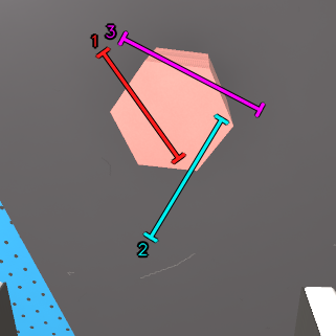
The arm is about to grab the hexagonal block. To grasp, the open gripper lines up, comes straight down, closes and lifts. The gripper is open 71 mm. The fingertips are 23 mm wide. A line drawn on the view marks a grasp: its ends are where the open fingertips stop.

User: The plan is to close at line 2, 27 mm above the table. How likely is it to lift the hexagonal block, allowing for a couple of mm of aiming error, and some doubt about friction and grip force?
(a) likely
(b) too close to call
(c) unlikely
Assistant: c
